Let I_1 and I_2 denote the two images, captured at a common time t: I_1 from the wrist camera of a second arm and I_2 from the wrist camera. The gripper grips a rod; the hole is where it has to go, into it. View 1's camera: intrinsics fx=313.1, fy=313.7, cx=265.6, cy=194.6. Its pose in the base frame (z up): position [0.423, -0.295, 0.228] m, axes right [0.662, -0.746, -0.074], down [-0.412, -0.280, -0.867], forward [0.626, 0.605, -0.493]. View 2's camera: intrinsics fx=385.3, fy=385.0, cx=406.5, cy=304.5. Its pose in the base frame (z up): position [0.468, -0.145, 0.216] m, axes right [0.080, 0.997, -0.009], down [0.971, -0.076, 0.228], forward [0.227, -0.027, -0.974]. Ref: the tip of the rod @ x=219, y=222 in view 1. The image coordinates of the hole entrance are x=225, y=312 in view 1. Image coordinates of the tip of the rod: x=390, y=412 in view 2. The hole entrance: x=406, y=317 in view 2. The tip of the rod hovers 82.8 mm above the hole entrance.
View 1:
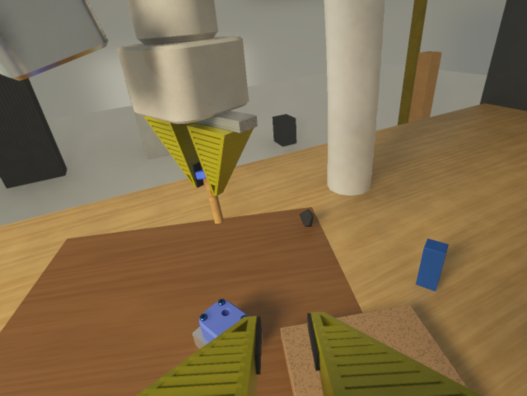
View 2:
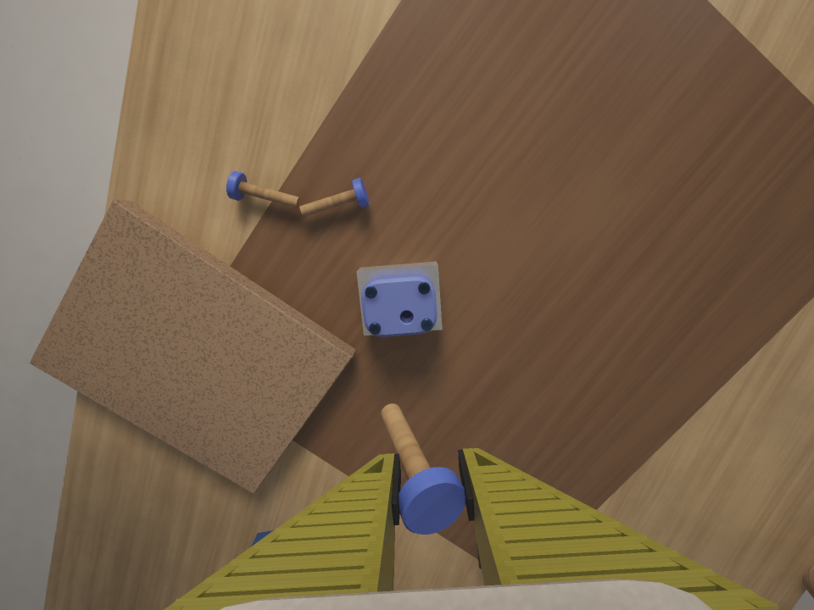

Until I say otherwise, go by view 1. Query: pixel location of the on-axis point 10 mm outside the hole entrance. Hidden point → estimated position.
x=224, y=303
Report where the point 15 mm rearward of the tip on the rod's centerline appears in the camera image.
x=214, y=199
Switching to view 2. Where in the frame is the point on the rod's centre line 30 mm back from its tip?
x=428, y=492
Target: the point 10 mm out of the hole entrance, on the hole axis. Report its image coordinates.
x=406, y=322
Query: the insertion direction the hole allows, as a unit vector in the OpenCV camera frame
[0.01, -0.23, 0.97]
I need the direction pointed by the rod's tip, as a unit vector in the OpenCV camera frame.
[-0.31, -0.33, 0.89]
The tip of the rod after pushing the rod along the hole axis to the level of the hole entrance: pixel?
x=399, y=329
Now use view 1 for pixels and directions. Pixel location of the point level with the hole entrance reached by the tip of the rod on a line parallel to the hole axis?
x=235, y=310
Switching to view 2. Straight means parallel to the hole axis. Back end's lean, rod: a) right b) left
a
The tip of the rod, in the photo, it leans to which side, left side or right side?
left
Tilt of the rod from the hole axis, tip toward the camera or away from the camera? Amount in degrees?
Toward, 6°
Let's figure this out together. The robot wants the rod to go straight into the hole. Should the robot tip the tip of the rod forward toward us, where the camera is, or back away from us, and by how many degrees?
Back away from us, 6 degrees.
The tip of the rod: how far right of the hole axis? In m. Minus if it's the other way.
-0.003
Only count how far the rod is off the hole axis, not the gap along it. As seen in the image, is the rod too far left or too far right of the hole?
Too far left
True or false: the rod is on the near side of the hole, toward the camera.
False
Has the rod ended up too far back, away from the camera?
Yes
